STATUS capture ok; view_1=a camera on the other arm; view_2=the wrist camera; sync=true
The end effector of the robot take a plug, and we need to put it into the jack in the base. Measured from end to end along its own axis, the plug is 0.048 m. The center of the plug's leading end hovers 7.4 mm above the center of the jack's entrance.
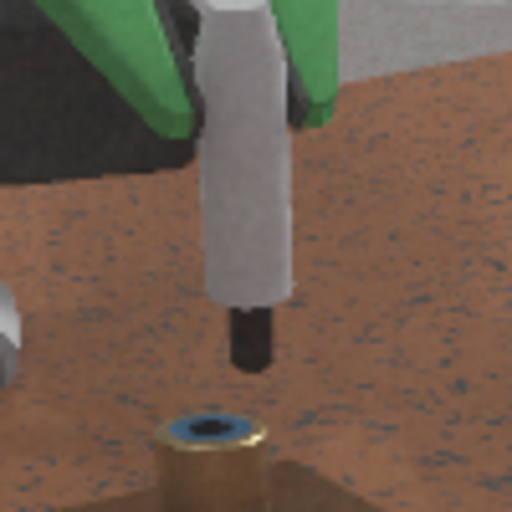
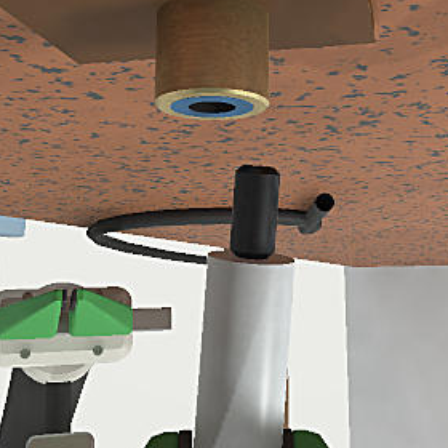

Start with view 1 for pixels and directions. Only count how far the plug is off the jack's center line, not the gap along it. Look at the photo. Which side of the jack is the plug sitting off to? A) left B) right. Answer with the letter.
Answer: B

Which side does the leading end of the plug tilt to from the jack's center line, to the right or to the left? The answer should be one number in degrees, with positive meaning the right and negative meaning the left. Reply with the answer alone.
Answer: 1

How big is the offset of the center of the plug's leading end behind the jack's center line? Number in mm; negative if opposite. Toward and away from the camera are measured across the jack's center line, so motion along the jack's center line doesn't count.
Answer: 1.6

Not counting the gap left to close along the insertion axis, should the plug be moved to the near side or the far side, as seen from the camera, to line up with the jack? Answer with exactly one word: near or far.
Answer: near

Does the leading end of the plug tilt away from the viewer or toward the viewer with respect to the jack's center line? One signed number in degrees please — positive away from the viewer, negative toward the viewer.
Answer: 13

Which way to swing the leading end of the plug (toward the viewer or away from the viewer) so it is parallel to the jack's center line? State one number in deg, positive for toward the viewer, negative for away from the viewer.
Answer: 13
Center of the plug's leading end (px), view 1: (252, 366)
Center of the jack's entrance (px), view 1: (210, 428)
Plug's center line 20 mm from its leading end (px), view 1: (246, 221)
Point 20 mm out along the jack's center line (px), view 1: (205, 272)
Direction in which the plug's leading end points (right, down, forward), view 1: [0.06, 0.81, 0.58]
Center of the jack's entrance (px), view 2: (212, 107)
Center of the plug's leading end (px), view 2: (258, 166)
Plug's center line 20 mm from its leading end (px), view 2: (245, 331)
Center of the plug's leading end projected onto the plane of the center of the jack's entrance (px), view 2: (257, 107)
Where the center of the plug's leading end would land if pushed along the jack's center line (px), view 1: (254, 422)
